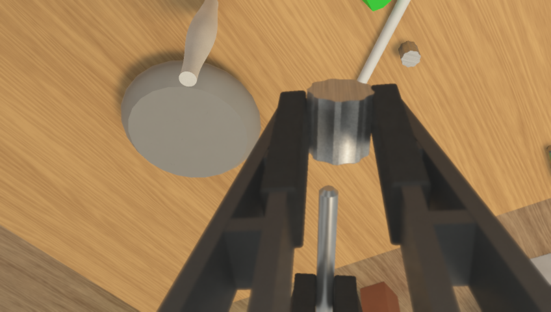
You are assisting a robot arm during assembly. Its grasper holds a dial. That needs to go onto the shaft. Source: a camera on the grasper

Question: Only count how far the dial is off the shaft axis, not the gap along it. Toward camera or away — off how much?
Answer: 1.2 mm toward the camera.
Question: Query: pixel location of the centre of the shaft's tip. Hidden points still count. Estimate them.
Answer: x=328, y=188
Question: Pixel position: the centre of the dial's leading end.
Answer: x=337, y=150
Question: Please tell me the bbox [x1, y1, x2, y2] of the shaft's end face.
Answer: [323, 185, 334, 191]
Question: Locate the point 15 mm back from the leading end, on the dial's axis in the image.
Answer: x=340, y=92
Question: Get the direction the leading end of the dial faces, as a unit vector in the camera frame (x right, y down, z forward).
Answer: [0.02, 0.88, 0.47]
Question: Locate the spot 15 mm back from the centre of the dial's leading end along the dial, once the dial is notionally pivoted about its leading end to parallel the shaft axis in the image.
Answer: x=340, y=92
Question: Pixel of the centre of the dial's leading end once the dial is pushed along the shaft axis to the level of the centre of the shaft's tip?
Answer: x=335, y=191
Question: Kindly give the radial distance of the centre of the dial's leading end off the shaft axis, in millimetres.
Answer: 2.1 mm
